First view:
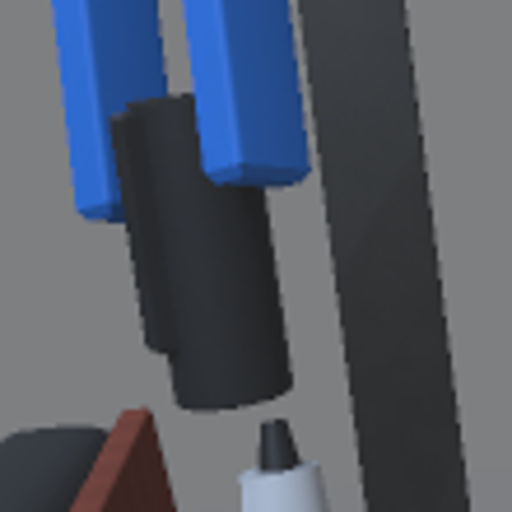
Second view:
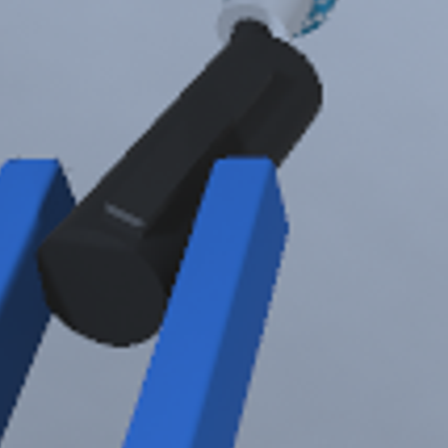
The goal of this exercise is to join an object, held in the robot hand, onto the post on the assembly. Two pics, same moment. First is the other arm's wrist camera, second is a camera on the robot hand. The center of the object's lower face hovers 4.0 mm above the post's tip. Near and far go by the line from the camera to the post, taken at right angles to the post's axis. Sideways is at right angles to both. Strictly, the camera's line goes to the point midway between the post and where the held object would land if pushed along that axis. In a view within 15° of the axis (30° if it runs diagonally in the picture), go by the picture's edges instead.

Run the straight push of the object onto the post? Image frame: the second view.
No. Tilt the object's back end 8.8° to the right and 3.2° away from the viewer, pivoting on its leading end. Shift the object 5 mm to the left and 3 mm away from the viewer. Then slide it straight on.
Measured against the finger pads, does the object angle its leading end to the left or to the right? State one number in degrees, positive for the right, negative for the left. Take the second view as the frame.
11.6
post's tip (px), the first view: (273, 421)
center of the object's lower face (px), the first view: (235, 394)
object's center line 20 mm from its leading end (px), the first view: (212, 251)
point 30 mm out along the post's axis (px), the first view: (243, 199)
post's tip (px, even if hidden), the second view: (236, 63)
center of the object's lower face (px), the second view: (269, 83)
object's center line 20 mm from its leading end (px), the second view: (195, 173)
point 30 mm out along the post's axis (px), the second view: (145, 226)
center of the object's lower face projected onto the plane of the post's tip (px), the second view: (279, 64)
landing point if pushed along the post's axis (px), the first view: (239, 423)
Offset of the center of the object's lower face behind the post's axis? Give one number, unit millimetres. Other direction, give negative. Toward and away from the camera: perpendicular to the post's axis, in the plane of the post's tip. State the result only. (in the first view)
4
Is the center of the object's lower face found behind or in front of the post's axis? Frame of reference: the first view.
behind
